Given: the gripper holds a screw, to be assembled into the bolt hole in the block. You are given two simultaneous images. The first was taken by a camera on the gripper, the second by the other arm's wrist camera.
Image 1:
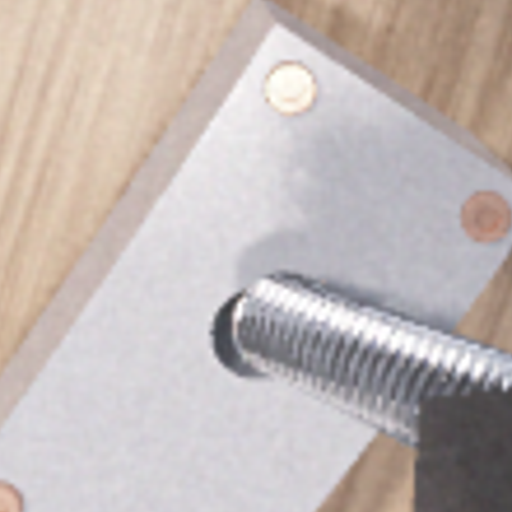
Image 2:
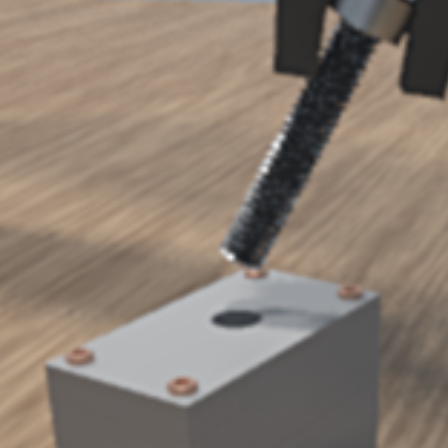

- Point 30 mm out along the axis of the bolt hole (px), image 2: (231, 196)
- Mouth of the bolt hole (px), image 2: (236, 318)
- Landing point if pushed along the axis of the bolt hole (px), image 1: (268, 285)
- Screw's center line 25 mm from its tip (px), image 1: (408, 378)
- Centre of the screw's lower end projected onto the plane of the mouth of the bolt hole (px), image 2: (242, 309)
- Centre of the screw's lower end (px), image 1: (274, 319)
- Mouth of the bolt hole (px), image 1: (260, 334)
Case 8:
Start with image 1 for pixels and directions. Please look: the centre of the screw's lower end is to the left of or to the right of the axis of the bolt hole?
Right
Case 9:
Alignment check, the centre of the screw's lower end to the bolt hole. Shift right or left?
Left
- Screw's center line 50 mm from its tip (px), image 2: (339, 68)
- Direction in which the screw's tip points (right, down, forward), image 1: [-0.37, -0.05, 0.93]
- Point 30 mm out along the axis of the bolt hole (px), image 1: (273, 430)
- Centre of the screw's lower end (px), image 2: (239, 259)
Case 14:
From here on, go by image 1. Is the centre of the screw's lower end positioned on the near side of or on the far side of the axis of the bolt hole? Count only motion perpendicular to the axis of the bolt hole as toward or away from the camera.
Near side
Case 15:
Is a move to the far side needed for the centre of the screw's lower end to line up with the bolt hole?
Yes
